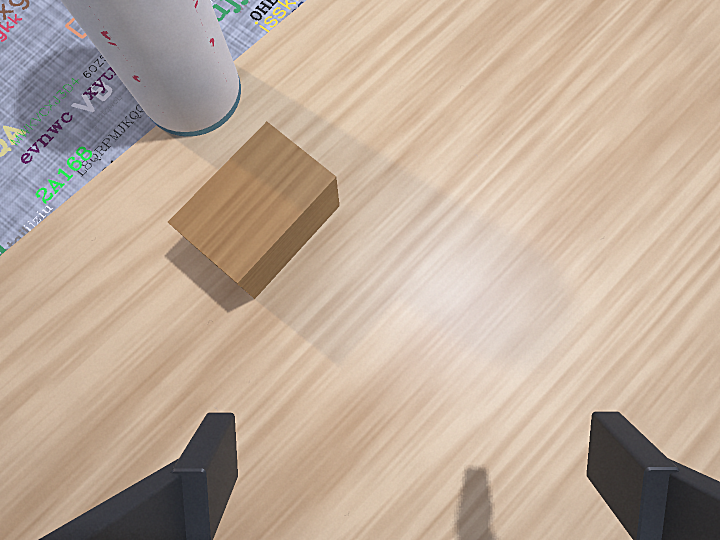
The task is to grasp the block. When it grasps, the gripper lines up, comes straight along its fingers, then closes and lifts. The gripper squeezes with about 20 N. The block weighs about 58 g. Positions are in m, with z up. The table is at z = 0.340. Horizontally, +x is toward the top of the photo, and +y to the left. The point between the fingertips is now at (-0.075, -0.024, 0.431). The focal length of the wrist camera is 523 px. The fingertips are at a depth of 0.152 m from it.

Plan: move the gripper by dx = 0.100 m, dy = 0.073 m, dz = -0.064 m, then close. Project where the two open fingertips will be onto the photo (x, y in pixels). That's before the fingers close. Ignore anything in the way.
(122, 202) and (346, 201)

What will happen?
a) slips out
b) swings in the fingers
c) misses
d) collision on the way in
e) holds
e
